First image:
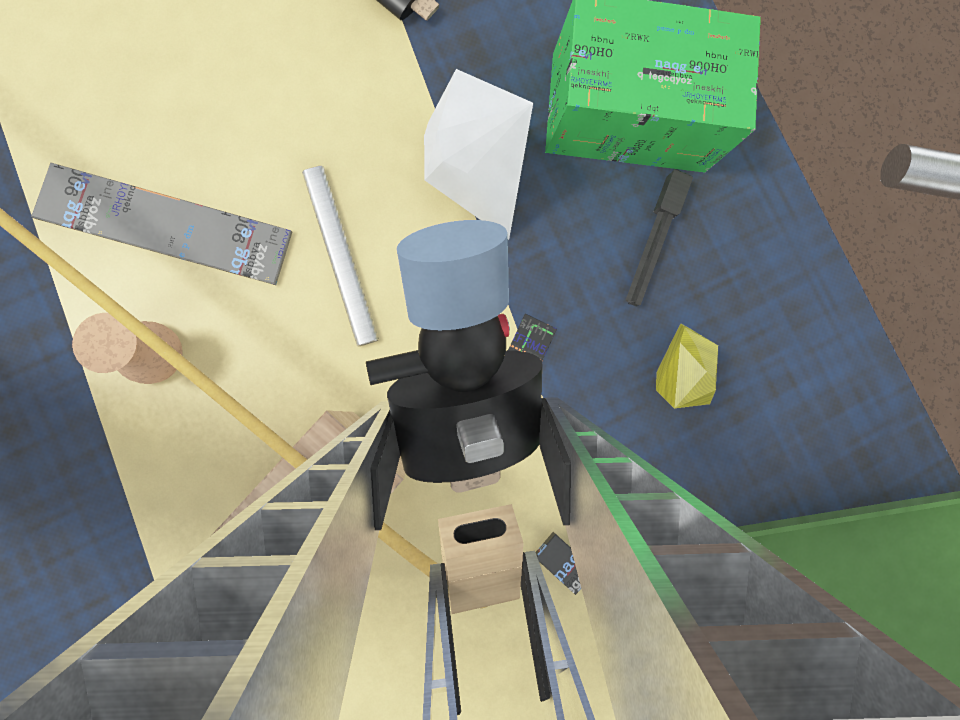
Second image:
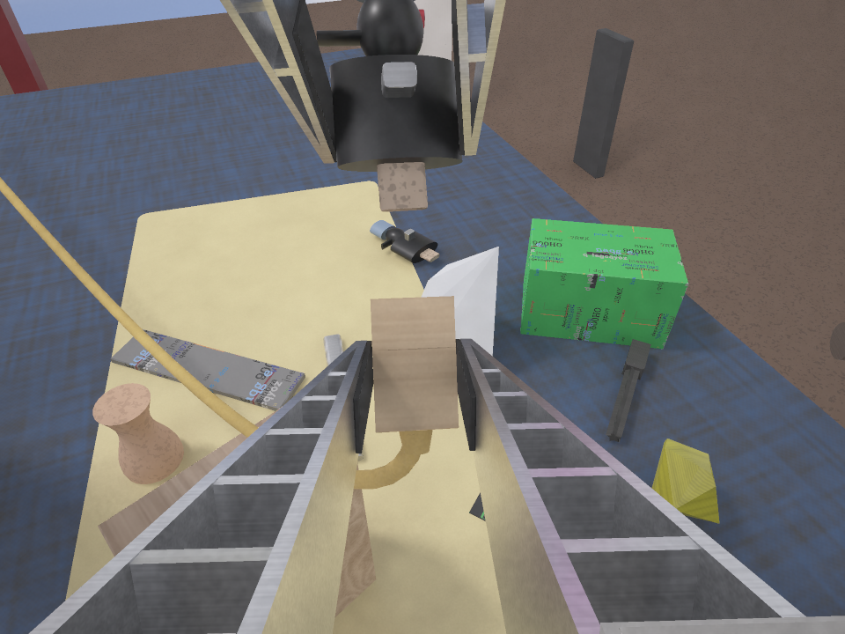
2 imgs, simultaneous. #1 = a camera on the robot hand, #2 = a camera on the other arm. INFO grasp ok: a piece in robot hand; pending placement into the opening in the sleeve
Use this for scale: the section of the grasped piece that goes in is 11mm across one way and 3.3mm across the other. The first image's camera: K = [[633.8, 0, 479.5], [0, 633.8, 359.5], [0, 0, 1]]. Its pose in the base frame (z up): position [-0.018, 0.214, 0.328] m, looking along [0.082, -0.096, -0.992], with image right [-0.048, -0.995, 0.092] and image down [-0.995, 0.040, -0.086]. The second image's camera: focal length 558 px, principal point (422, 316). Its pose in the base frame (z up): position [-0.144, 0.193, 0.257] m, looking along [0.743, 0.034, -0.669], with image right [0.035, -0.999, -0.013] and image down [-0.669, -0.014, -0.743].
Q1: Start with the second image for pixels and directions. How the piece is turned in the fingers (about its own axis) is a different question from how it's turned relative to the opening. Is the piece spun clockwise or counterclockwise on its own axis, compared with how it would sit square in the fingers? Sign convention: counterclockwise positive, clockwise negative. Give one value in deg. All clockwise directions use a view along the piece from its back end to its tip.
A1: 13
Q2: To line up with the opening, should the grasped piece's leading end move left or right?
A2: right
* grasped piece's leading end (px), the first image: (475, 482)
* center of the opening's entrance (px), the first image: (480, 530)
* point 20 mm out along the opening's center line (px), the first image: (478, 481)
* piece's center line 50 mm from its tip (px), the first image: (458, 303)
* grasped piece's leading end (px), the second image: (404, 209)
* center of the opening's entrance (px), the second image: (410, 298)
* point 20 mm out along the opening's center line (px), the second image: (407, 210)
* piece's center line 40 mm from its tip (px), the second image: (390, 33)
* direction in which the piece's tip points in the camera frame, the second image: [0.08, 1.00, 0.02]
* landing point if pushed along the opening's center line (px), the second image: (407, 298)
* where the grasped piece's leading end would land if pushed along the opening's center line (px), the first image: (477, 531)
